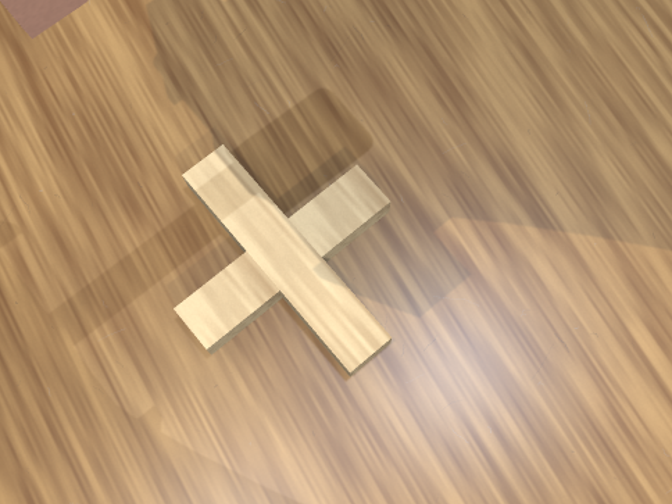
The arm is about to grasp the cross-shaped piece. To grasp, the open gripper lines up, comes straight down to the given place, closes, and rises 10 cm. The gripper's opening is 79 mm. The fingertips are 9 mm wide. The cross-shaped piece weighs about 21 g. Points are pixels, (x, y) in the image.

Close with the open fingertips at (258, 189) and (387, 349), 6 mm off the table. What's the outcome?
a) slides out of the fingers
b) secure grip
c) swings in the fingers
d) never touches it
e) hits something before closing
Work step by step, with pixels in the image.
Way in: a finger hits the cross-shaped piece at (251, 176).
Answer: e
